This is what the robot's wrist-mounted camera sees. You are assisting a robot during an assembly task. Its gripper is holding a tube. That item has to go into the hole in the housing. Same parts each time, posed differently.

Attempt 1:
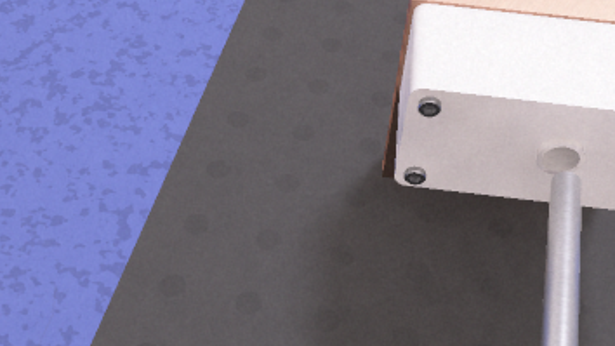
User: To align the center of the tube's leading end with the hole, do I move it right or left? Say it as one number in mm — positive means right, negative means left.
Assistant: -1

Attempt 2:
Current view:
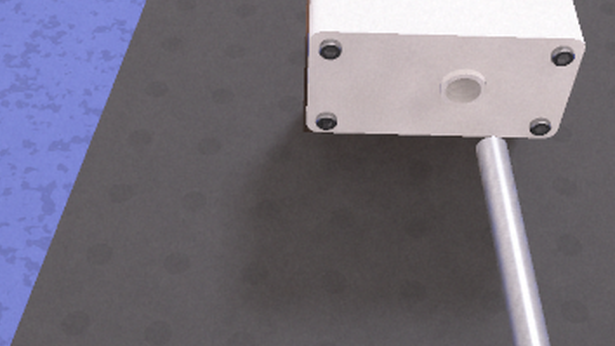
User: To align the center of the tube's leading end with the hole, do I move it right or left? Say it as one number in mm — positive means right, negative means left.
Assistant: -5
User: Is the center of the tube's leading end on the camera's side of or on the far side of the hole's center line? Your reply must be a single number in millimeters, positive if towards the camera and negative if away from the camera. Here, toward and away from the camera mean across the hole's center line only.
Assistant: 3

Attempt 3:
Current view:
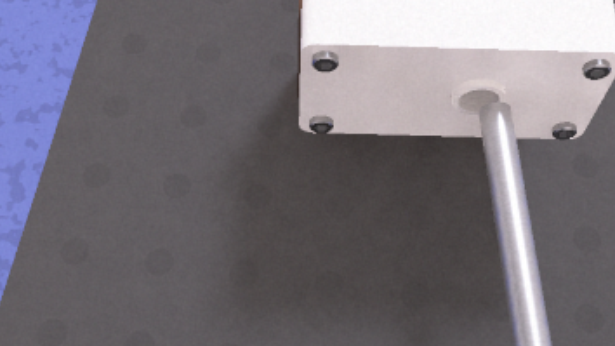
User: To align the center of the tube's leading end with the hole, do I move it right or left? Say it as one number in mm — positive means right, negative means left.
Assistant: -3
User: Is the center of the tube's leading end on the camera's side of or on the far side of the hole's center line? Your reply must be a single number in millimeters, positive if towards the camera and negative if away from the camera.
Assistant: -2

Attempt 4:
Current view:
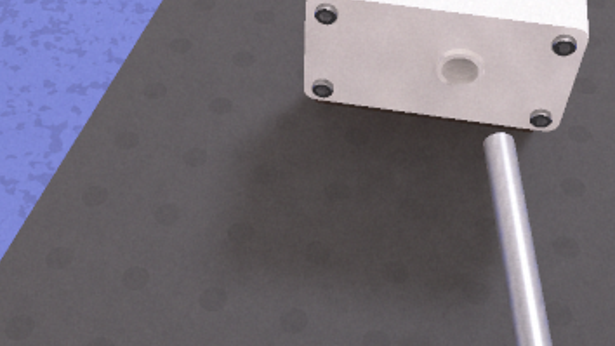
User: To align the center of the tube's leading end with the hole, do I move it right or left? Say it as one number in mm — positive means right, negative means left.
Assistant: -11
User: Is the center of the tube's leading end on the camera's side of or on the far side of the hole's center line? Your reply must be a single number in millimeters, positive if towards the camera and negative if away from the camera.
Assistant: -3
